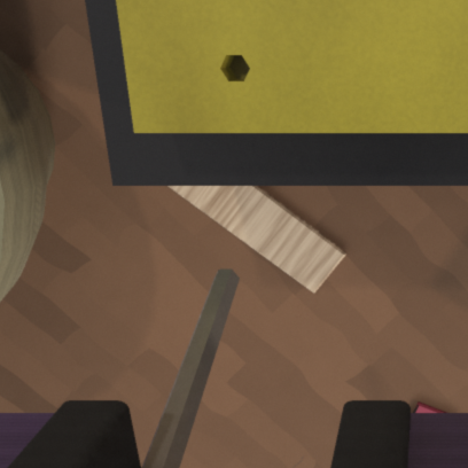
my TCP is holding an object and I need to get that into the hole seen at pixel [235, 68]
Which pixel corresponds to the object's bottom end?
[227, 277]
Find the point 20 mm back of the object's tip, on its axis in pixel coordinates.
[203, 346]
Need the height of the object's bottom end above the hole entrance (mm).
2.7
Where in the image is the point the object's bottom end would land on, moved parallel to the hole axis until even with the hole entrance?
[231, 272]
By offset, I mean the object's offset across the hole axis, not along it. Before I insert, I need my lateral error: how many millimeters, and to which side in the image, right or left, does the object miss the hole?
3.8 mm, left
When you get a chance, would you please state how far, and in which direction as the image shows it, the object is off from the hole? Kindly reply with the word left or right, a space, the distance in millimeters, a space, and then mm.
left 3.8 mm
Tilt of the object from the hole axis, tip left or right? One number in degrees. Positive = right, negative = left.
-5
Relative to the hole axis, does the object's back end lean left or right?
Right
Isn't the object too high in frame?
No
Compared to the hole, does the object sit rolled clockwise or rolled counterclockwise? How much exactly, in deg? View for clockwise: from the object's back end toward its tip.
0°
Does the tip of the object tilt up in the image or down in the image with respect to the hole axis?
Up
